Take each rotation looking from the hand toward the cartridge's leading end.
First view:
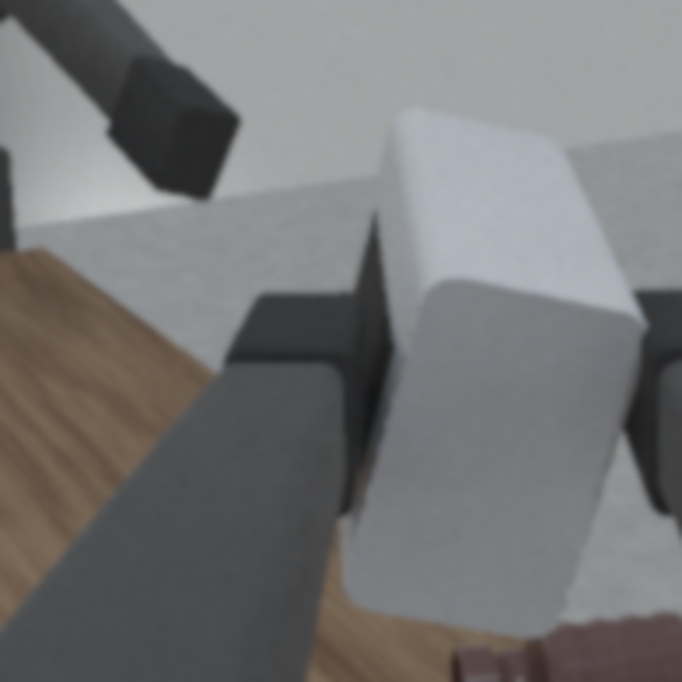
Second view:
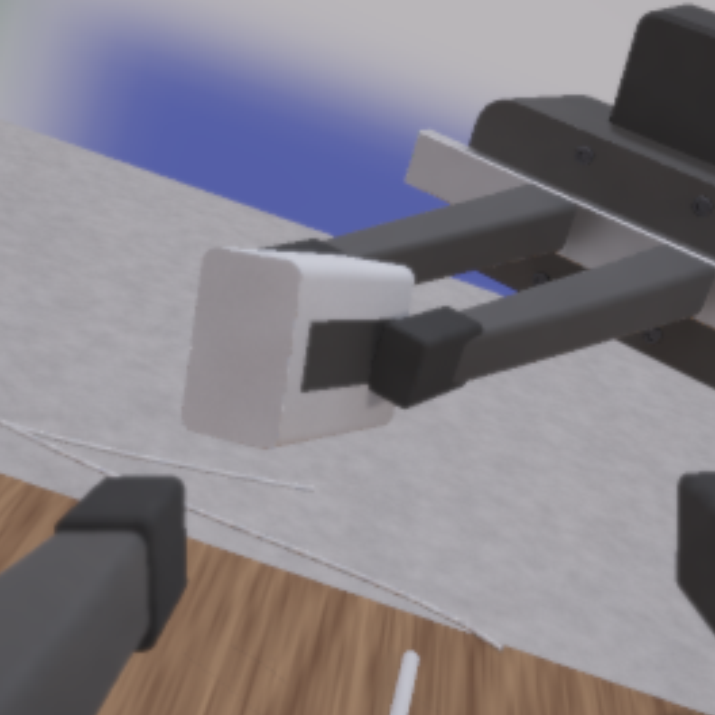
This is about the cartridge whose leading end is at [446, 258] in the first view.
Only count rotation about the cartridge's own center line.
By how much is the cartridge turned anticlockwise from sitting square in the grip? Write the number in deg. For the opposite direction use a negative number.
-15
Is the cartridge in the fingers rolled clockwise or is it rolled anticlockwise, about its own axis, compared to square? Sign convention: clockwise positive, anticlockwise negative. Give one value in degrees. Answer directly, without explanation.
15
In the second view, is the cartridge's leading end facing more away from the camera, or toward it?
Toward
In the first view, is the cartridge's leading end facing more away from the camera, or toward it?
Away
